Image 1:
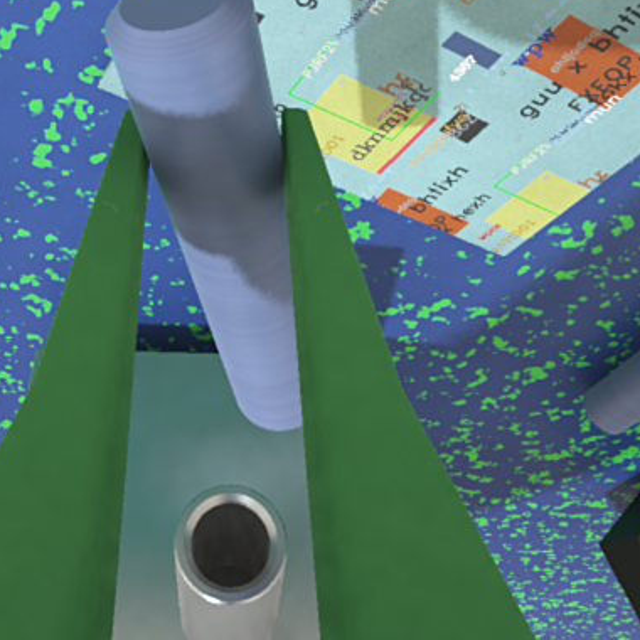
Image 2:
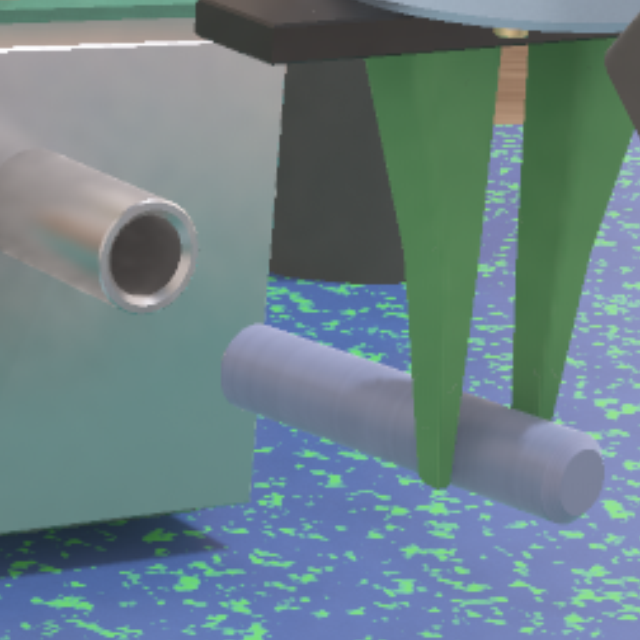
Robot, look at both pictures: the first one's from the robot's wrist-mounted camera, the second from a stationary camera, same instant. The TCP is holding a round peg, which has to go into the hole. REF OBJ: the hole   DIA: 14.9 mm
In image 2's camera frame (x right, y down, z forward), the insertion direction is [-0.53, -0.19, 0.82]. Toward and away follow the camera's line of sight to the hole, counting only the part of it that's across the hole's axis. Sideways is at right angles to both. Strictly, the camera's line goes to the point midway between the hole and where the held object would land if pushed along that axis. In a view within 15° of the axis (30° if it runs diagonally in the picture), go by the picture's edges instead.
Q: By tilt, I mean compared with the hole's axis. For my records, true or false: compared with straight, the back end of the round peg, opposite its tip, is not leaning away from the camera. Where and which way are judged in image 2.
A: False

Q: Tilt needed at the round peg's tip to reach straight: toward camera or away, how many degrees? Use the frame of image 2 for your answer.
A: Away, 10°

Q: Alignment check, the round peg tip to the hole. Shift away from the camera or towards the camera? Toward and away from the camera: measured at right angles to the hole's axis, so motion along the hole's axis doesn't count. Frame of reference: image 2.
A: Away

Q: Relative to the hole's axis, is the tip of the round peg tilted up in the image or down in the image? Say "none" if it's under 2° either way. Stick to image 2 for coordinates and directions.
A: Down

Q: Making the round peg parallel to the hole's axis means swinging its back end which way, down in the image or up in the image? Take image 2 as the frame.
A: Down

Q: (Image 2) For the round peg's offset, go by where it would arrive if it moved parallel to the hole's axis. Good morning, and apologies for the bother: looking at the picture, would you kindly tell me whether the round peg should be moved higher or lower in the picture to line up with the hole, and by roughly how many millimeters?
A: Higher, by 9.5 mm

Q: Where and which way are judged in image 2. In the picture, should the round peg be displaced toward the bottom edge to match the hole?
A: No
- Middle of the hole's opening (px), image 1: (230, 541)
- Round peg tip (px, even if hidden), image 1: (283, 392)
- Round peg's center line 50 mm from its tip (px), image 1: (221, 170)
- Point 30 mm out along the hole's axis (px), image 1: (232, 470)
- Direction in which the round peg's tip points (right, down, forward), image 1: [0.20, 0.71, 0.67]
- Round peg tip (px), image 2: (243, 363)
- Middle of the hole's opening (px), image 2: (149, 257)
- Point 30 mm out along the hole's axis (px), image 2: (242, 300)
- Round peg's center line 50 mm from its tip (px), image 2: (467, 441)
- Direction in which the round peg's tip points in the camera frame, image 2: [-0.69, -0.18, 0.70]
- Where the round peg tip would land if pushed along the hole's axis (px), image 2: (110, 299)
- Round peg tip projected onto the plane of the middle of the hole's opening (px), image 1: (270, 503)
